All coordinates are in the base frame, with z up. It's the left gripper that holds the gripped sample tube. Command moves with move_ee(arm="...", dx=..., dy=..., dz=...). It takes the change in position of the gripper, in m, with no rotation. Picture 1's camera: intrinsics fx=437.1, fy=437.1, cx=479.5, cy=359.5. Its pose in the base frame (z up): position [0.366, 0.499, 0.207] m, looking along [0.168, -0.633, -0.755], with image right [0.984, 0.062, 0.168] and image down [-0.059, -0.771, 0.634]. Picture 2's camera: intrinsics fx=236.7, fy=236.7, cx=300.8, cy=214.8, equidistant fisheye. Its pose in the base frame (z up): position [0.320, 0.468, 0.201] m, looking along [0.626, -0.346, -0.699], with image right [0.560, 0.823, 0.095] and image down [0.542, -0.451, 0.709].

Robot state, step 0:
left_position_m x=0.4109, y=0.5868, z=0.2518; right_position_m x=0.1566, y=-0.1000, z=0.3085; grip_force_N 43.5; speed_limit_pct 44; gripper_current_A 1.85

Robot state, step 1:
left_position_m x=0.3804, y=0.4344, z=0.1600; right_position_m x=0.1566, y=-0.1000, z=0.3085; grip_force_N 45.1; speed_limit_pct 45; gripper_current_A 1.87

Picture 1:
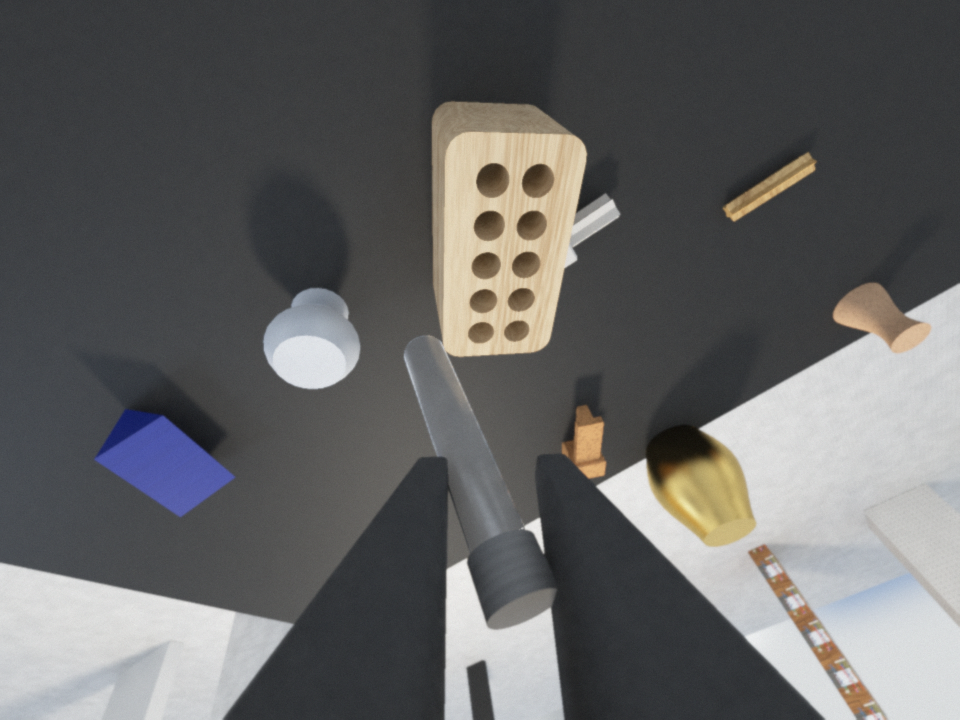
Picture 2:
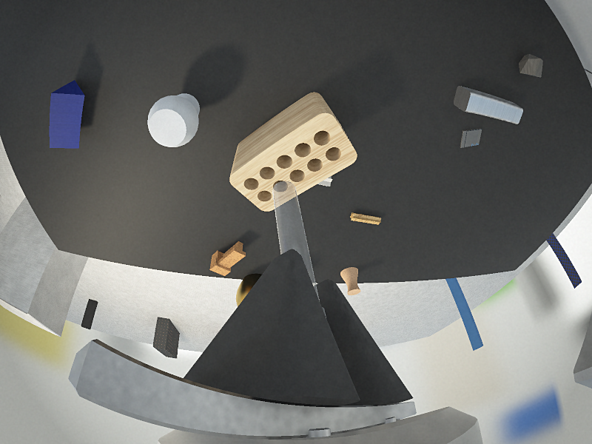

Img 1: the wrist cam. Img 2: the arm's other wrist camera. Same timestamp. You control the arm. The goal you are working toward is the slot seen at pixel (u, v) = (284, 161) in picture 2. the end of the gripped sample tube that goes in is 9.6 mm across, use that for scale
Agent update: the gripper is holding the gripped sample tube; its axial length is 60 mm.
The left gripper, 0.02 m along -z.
move_ee(arm="left", dx=0.0000, dy=0.0000, dz=-0.0200)
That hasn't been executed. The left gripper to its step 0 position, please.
move_ee(arm="left", dx=0.0305, dy=0.1524, dz=0.0918)
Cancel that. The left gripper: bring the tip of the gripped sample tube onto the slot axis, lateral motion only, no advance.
move_ee(arm="left", dx=0.0307, dy=-0.0187, dz=0.0000)
